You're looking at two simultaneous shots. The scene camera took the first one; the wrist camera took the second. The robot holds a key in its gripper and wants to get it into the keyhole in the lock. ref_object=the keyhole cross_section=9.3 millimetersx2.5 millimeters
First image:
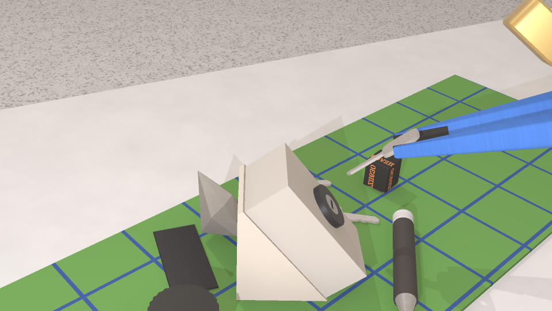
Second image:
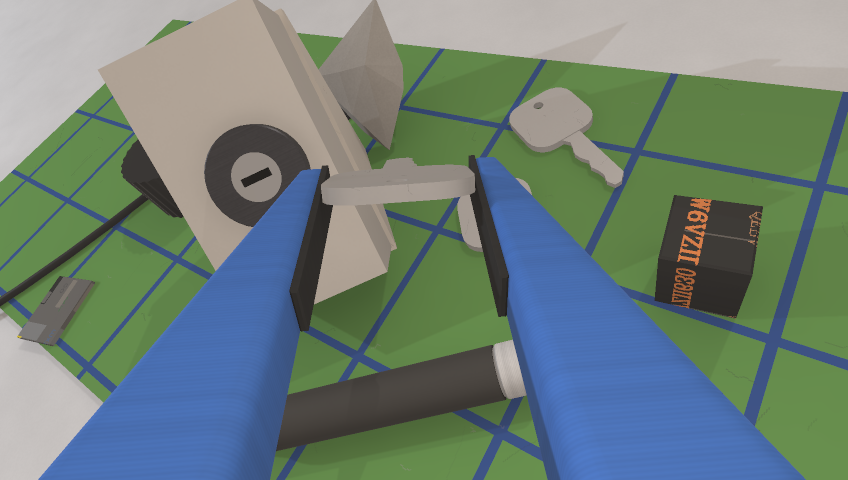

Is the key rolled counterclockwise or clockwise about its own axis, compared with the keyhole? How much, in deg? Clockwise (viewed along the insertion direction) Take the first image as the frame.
Clockwise, 21 degrees

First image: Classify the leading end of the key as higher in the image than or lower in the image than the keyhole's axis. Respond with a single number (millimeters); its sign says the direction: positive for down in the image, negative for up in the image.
-12.6

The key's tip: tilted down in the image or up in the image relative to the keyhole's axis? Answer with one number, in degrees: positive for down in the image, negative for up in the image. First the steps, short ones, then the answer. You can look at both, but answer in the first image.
Tip at (347, 173)
50 mm back along its center line: (408, 138)
If it were straight, that would be at (408, 138)
The difference has a component of 0.1 px up in the image
At about 1.45 px/mm, that's 0.1 / 1.45 = 0.1 mm
Its back end leans asin(0.1 / 50) = 0° that way
Final answer: 0

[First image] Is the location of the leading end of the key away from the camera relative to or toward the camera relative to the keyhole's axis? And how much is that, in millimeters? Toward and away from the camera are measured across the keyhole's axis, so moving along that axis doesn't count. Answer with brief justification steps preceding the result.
The first image: tip at (347, 173), keyhole at (331, 204)
The second image: tip at (403, 161), keyhole at (256, 177)
Let g be the gap along the axis, d the offset away from the first image's camera, and s the offset downward in the first image
s ≈ -12.6 mm
In the first image it looks 20.5 mm out along the axis: 0.97 g + 0.26 d = 20.5
In the second image it looks -37.2 mm out along the axis: 0.31 g - 0.81 d + 0.5 s = -37.2
Solving: g = 9.9 mm, d = 41.9 mm
Final answer: Away, 41.9 mm
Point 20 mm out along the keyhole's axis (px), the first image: (358, 189)
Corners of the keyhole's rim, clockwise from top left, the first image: (330, 198), (332, 201), (333, 209), (331, 207)
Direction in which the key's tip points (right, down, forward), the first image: [-0.81, 0.50, 0.30]
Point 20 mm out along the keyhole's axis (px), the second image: (233, 187)
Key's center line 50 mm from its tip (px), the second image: (398, 187)
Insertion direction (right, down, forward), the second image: [-0.03, -0.24, 0.97]
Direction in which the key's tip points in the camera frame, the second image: [-0.03, -0.24, 0.97]
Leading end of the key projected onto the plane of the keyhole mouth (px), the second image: (404, 158)
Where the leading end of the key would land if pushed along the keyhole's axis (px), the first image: (335, 180)
